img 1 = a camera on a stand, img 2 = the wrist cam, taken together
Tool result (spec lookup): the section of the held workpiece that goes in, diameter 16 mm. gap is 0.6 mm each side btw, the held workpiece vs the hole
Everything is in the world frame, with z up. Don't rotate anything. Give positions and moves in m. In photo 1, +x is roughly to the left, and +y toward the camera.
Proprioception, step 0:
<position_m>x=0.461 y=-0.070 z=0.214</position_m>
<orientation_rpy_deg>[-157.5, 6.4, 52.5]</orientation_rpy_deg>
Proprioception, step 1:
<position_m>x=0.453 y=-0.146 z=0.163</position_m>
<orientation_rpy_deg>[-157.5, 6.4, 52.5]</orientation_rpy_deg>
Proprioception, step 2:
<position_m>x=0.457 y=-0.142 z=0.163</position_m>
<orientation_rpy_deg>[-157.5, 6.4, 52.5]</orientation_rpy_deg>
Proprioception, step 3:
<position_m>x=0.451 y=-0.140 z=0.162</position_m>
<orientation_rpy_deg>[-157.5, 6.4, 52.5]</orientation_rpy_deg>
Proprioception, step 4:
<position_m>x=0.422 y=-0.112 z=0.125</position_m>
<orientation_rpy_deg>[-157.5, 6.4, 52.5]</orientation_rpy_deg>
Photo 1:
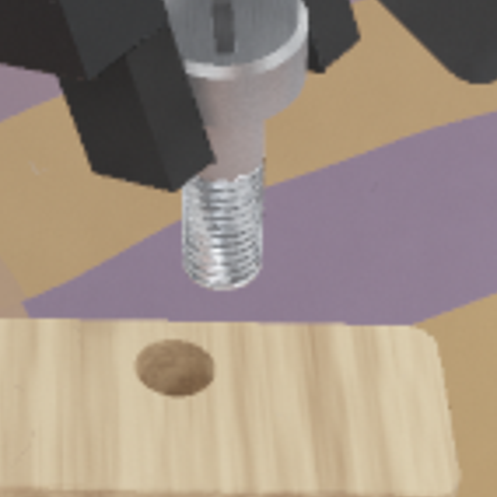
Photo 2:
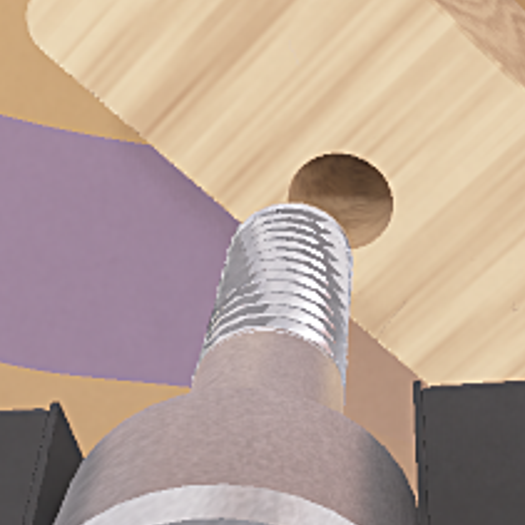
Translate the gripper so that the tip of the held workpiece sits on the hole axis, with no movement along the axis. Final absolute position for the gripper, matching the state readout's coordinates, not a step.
x=0.429 y=-0.117 z=0.125

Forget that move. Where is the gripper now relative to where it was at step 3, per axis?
x=-0.029 y=0.028 z=-0.037

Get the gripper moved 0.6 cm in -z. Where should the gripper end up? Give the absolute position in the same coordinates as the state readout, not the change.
x=0.422 y=-0.112 z=0.119
